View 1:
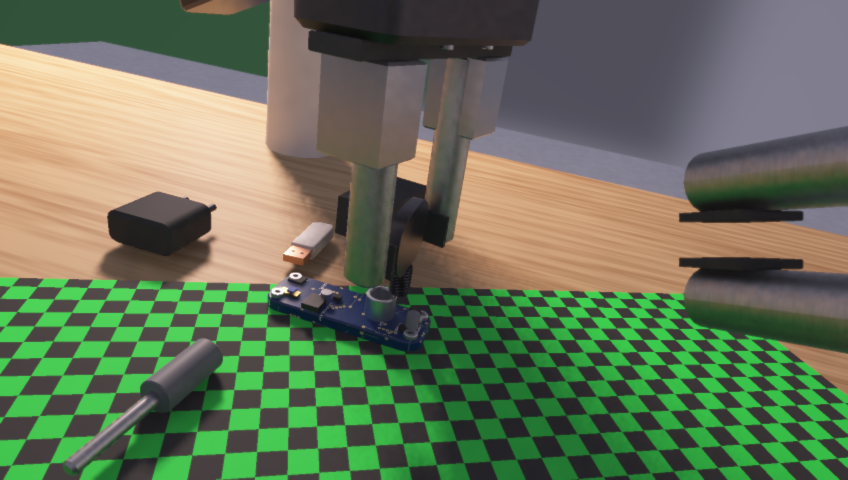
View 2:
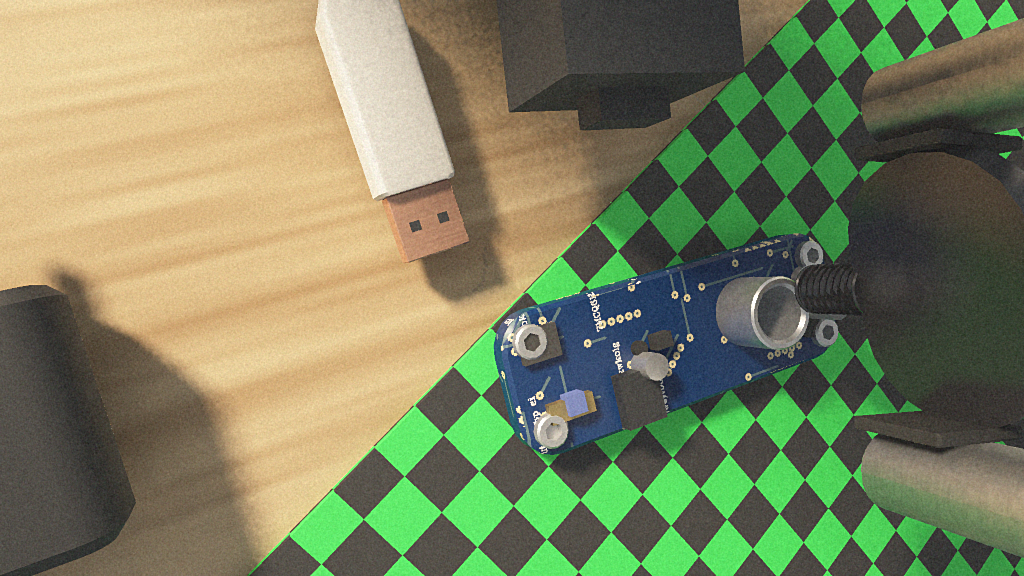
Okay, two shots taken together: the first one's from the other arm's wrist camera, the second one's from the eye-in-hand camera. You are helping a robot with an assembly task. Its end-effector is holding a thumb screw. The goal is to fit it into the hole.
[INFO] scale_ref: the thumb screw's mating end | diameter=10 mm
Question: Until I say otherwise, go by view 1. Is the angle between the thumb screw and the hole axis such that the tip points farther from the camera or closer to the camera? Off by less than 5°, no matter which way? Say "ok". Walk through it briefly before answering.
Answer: Tip at (398, 292)
30 mm back along its center line: (407, 235)
If it were straight, that would be at (407, 235)
The difference has a component of 0.3 px farther from the camera
At about 0.93 px/mm, that's 0.3 / 0.93 = 0.3 mm
Its rear end leans asin(0.3 / 30) = 1° that way, so its tip points closer to the camera
Final answer: ok
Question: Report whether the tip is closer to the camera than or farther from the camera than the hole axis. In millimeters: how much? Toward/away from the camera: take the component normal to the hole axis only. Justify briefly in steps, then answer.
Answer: View 1: tip at (398, 292), hole at (381, 293)
View 2: tip at (812, 289), hole at (782, 313)
Let g be the gap along the axis, d the offset away from view 1's camera, and s the offset to the right in view 1
s ≈ 7.7 mm
In view 1 it looks 1.9 mm out along the axis: 0.85 g + 0.52 d - 0.01 s = 1.9
In view 2 it looks -5.1 mm across the axis (down is positive): -0.84 d - 0.54 s = -5.1
Solving: g = 1.6 mm, d = 1.1 mm
Final answer: Farther, 1.1 mm
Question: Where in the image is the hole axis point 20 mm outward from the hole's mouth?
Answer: (387, 256)
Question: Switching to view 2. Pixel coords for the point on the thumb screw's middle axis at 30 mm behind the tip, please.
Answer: (955, 288)
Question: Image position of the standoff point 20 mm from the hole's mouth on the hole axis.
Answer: (866, 317)
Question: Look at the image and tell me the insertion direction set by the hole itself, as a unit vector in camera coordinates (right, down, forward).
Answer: [-0.36, 0.00, 0.93]
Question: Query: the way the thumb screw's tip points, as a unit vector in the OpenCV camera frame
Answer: [-0.35, 0.01, 0.94]
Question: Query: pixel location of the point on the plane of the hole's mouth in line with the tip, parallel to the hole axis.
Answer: (806, 289)
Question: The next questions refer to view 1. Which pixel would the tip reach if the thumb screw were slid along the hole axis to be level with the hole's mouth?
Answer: (398, 294)
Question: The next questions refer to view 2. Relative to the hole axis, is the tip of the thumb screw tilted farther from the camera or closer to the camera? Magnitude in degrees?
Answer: 0°
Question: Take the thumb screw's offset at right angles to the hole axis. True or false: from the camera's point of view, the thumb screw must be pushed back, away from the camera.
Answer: False
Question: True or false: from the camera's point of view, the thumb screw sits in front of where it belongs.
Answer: False
